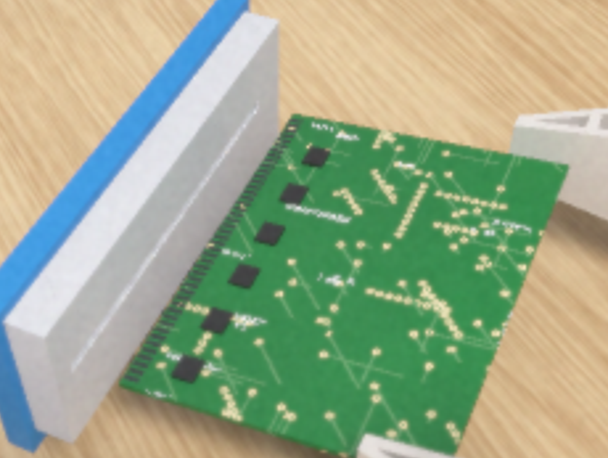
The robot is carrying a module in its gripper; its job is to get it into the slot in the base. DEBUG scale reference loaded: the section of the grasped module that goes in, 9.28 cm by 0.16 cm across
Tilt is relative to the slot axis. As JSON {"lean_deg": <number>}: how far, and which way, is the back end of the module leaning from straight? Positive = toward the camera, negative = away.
{"lean_deg": 4}

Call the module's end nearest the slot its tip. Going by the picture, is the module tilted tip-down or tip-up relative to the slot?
tip-down

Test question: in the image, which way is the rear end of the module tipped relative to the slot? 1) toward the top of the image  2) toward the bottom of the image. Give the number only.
1
